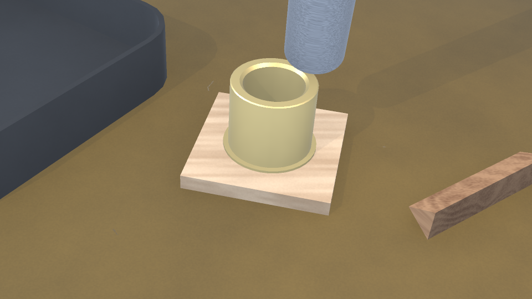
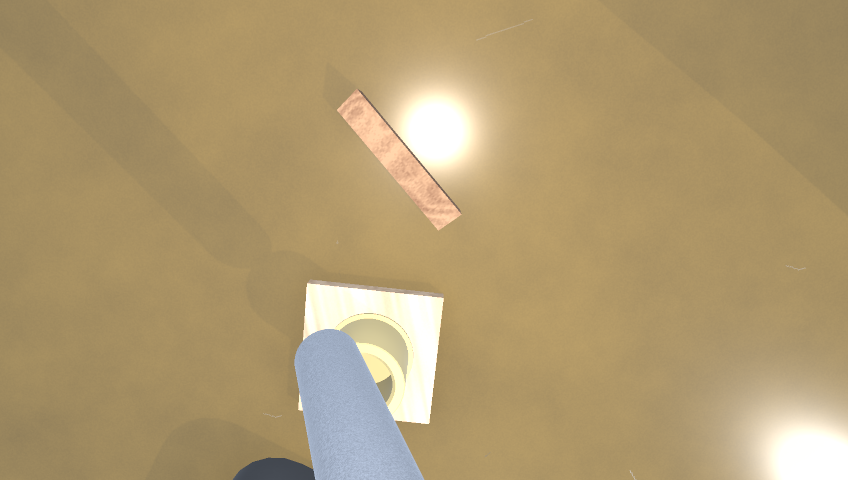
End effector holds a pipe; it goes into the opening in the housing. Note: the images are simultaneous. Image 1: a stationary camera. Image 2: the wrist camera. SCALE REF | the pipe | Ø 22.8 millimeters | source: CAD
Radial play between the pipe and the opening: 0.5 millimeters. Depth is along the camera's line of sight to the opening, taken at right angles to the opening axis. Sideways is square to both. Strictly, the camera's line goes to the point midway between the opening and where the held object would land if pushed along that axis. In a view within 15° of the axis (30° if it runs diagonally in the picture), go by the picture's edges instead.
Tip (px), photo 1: [314, 50]
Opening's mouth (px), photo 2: [360, 385]

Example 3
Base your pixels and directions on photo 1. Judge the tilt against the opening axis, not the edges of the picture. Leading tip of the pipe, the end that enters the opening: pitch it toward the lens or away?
Toward the lens
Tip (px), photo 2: [327, 359]

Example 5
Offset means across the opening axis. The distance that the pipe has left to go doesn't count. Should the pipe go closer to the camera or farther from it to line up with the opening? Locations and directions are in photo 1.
Closer

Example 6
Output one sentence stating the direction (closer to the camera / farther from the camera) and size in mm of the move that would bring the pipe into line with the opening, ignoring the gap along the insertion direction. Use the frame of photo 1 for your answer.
Move it 10.0 mm closer to the camera.

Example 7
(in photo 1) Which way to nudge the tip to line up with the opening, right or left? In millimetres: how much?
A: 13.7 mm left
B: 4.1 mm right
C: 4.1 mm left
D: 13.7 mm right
A

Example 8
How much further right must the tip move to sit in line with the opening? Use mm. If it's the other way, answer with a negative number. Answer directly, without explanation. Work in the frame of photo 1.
-13.7
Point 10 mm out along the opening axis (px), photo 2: [356, 397]
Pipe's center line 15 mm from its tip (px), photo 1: [318, 22]
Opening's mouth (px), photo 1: [274, 81]
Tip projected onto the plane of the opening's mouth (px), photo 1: [312, 70]
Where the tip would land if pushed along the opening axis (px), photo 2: [331, 350]
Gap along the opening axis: 8.8 mm
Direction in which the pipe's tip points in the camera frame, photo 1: [-0.04, 0.55, 0.84]
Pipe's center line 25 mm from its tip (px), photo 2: [337, 389]
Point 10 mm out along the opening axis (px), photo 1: [276, 58]

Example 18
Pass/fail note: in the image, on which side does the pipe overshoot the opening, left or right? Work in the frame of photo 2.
Left

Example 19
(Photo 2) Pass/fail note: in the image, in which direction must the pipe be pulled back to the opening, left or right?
Right

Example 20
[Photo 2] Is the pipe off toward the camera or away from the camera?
toward the camera
